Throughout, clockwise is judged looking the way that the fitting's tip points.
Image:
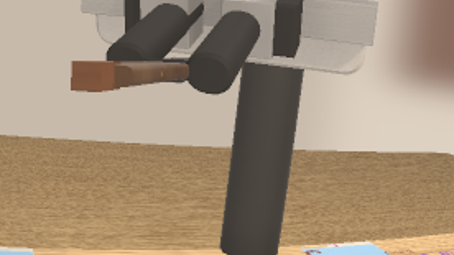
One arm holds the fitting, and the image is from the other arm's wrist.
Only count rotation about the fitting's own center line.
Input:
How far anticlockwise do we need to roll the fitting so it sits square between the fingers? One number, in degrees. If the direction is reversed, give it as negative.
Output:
5

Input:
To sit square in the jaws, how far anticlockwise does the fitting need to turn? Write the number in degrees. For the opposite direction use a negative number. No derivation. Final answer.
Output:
5
